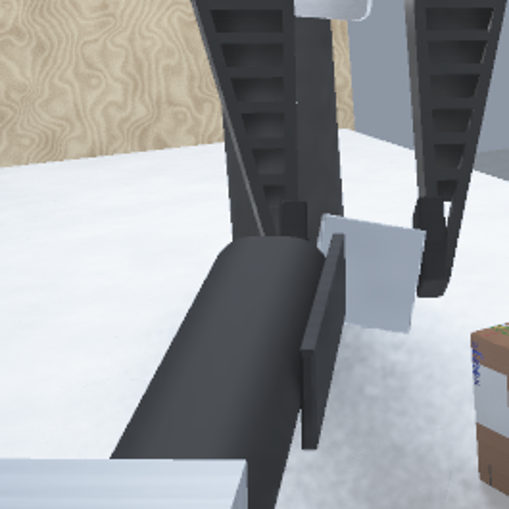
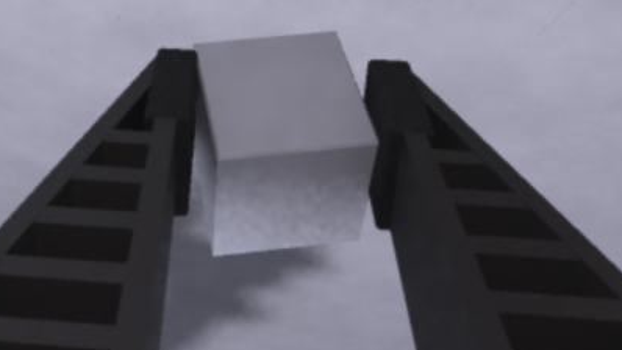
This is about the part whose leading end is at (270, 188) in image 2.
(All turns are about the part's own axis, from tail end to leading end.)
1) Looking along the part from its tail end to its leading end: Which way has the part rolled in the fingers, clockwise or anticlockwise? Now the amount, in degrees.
anticlockwise, 12°
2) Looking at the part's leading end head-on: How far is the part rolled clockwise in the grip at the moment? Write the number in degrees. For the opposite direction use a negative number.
12
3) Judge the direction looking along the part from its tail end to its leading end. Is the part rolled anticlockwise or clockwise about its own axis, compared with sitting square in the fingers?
anticlockwise
